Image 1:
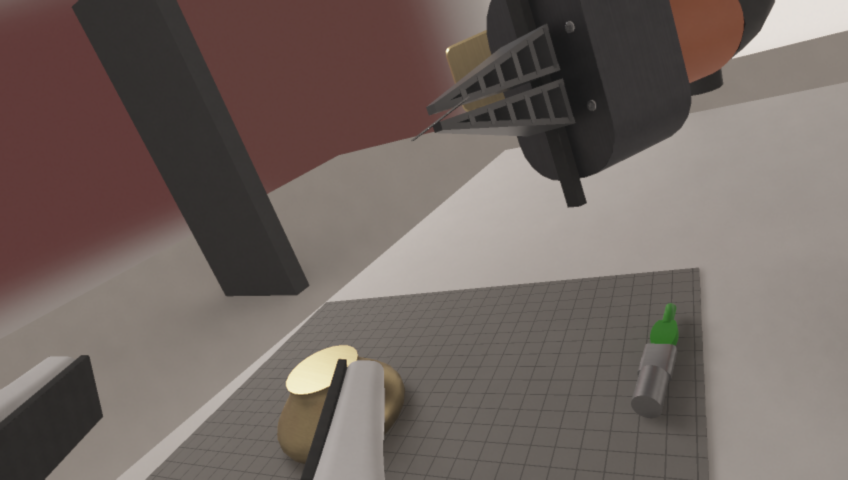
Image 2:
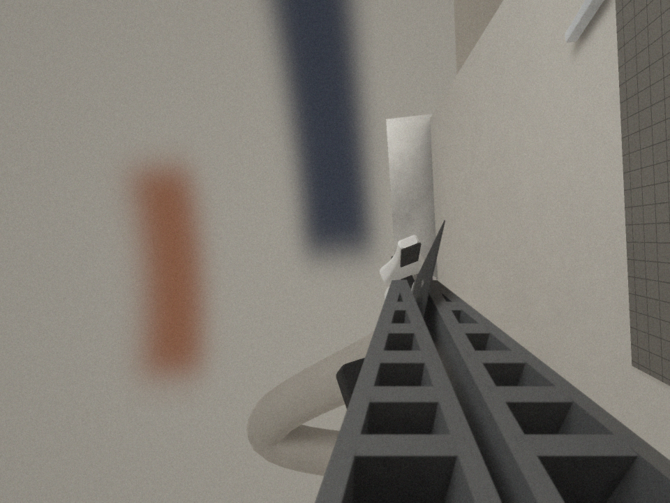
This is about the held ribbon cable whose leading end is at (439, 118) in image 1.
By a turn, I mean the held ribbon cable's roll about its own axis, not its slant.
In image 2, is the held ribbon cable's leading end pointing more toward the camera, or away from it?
away

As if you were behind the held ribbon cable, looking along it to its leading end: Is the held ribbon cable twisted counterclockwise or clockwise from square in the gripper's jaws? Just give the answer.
clockwise

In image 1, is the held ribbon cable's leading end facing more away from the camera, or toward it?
toward
